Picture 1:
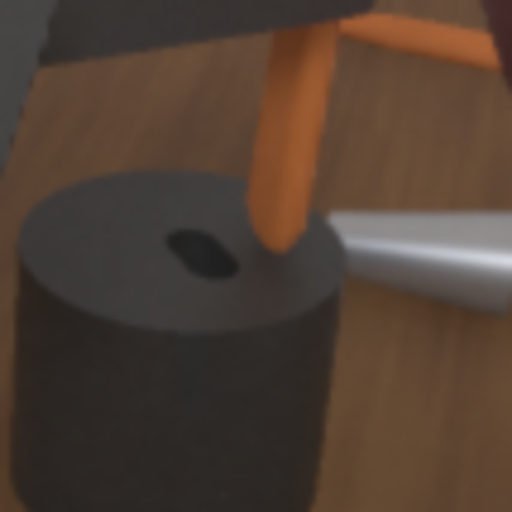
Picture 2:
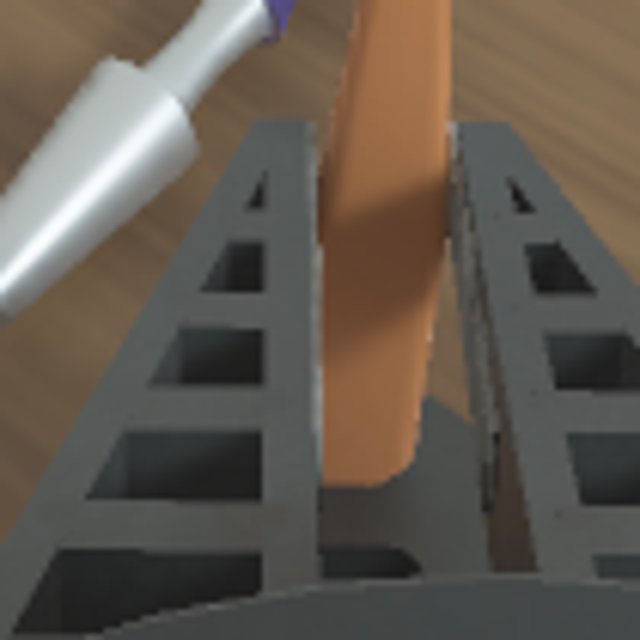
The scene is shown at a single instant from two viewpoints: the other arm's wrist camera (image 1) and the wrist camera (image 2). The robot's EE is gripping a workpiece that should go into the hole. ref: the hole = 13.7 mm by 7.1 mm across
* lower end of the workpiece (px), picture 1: [271, 238]
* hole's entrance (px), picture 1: [202, 254]
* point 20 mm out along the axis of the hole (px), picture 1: [214, 118]
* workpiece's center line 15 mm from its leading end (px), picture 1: [287, 140]
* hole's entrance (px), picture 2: [351, 589]
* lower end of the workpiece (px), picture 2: [349, 469]
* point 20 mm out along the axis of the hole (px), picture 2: [360, 472]
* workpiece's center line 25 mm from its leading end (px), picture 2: [368, 305]
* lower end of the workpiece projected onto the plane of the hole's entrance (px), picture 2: [349, 473]
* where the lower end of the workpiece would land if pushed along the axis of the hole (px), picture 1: [270, 242]

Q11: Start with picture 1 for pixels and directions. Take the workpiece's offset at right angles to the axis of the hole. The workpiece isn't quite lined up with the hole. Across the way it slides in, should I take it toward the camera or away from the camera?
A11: toward

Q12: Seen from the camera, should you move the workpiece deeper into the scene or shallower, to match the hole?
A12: Shallower

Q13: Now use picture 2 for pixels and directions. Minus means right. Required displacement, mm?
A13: -0.9 mm

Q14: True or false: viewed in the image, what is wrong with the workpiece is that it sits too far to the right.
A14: False
